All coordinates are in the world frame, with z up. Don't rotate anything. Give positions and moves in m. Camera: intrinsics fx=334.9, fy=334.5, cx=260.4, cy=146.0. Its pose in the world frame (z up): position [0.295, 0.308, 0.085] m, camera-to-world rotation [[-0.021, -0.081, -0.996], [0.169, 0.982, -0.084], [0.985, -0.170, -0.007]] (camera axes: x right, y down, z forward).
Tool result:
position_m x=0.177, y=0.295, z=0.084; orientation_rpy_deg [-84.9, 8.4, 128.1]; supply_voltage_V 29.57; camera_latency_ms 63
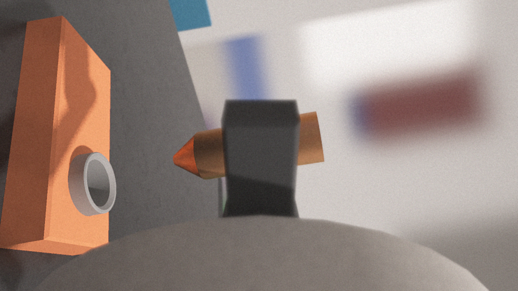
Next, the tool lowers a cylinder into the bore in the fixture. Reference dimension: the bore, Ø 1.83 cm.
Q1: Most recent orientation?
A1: [-84.9, 8.4, 128.1]

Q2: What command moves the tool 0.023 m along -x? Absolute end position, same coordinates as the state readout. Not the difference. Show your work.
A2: Now at x=0.177, y=0.295, z=0.084
Move by x=-0.023, y=0.000, z=0.000
x: 0.177 - 0.023 = 0.154
y: 0.295 + 0.000 = 0.295
z: 0.084 + 0.000 = 0.084
Answer: x=0.154, y=0.295, z=0.084
